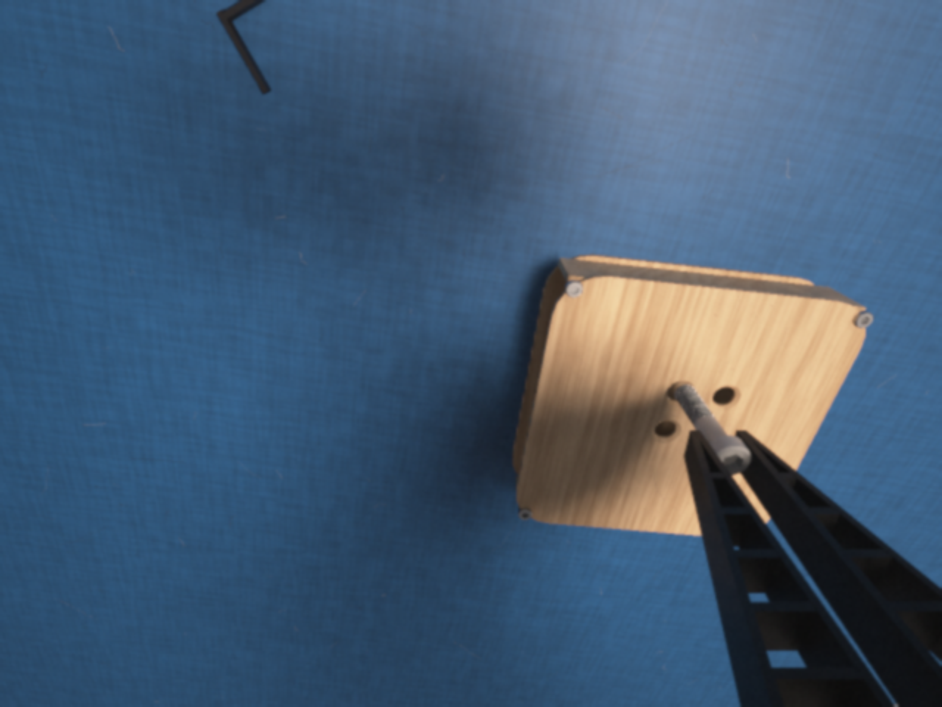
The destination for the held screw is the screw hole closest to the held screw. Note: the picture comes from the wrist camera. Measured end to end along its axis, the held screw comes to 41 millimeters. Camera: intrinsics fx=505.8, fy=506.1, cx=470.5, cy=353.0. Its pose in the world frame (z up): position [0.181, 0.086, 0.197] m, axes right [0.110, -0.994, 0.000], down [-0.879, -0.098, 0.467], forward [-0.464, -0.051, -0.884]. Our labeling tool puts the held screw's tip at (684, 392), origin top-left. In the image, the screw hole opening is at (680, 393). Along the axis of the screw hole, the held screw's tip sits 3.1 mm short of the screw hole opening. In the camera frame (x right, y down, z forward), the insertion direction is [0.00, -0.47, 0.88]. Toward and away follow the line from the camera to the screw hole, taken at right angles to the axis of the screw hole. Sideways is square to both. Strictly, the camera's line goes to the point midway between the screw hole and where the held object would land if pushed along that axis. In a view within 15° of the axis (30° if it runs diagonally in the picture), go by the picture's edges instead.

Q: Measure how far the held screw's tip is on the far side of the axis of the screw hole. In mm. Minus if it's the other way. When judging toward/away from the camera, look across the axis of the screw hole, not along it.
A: -2.0
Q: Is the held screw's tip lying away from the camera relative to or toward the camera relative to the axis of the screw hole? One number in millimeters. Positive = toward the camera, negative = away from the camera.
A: +2.0
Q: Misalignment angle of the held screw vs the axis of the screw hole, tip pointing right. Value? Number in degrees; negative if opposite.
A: 0
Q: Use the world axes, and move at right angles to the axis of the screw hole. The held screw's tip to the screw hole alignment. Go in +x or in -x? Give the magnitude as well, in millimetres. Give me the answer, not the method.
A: 2.5 mm -x
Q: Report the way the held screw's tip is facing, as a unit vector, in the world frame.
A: [0.01, 0.00, -1.00]
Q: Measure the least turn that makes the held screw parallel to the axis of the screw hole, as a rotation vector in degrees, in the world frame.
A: [0, 1, 0]
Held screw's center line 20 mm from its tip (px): (705, 423)
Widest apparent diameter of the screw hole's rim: 24 px
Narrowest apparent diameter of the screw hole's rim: 18 px
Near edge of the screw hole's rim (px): (674, 386)
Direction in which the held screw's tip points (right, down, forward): [0.00, -0.48, 0.88]
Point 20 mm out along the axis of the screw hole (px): (700, 423)
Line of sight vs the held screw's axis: 39°
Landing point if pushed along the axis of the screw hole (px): (681, 388)
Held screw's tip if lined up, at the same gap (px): (683, 398)
